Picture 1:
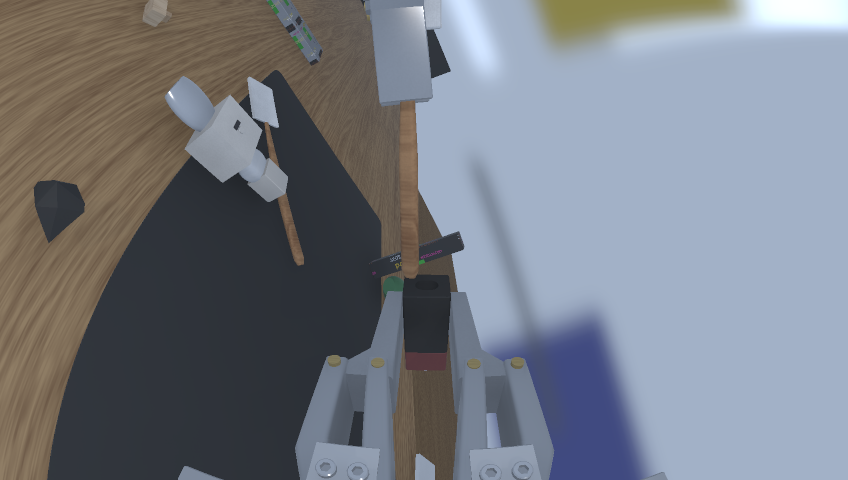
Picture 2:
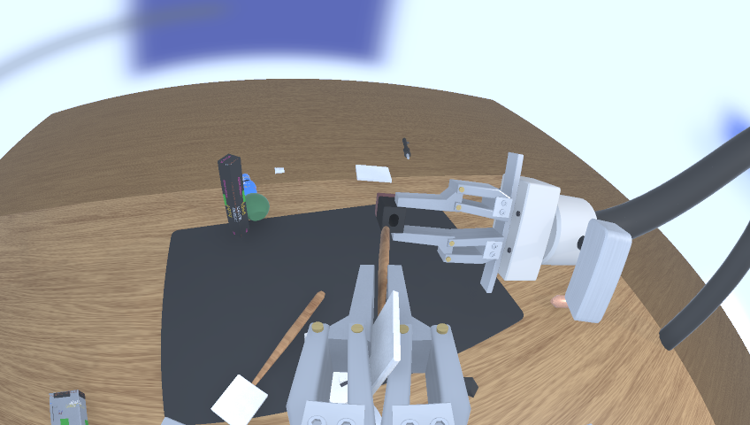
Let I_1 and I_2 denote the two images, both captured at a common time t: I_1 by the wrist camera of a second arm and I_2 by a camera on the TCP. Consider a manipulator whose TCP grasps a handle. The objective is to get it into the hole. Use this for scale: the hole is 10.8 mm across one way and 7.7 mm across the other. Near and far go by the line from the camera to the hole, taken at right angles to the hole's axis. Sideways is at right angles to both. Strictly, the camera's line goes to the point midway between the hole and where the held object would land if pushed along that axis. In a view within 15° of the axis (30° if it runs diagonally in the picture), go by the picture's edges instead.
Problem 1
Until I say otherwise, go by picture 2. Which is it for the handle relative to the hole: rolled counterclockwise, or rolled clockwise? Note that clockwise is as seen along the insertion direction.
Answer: Clockwise

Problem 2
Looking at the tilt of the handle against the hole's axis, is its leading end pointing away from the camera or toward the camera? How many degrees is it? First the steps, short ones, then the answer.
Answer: Leading end at (385, 229)
50 mm back along its center line: (384, 256)
If it were straight, that would be at (395, 256)
The difference has a component of 4.5 px toward the camera
At about 1.39 px/mm, that's 4.5 / 1.39 = 3.2 mm
Its rear end leans asin(3.2 / 50) = 4° that way, so its leading end points away from the camera
=> 4° away

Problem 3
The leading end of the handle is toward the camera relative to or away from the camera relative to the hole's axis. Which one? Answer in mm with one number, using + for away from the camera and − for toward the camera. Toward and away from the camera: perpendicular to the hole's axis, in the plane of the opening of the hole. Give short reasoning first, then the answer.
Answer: Picture 2: leading end at (385, 229), hole at (393, 220)
Picture 1: leading end at (410, 276), hole at (426, 285)
Let g be the gap along the axis, d the offset away from picture 2's camera, and s the offset to the right in picture 2
s ≈ -9.1 mm
In picture 2 it looks 3.2 mm out along the axis: 0.35 g + 0.93 d + 0.05 s = 3.2
In picture 1 it looks 3.8 mm out along the axis: 0.82 g - 0.29 d - 0.5 s = 3.8
Solving: g = 0.4 mm, d = 3.8 mm
=> 3.8

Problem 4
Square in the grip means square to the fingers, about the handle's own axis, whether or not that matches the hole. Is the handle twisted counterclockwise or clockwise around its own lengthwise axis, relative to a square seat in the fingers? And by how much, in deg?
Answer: 24° clockwise

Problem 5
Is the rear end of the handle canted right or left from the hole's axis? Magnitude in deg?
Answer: 8° left

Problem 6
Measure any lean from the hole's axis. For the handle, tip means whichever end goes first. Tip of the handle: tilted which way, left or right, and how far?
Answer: 8° to the right

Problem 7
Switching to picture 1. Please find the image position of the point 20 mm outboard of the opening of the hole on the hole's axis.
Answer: (427, 247)

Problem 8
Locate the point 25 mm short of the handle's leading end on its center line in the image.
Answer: (409, 226)

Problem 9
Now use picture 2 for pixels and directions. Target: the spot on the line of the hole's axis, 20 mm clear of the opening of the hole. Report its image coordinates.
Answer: (398, 228)

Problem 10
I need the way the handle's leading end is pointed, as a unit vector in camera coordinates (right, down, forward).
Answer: [0.05, -0.28, 0.96]

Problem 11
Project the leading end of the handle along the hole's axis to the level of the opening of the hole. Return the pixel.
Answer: (385, 229)

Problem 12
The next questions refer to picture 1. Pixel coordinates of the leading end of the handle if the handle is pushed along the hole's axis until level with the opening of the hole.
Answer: (410, 277)

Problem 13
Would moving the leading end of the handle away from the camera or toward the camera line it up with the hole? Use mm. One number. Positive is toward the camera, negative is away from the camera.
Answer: 6.3

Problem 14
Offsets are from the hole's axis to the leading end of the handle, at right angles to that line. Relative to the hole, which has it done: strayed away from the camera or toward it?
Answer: away

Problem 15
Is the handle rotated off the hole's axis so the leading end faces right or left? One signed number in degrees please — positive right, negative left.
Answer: 0
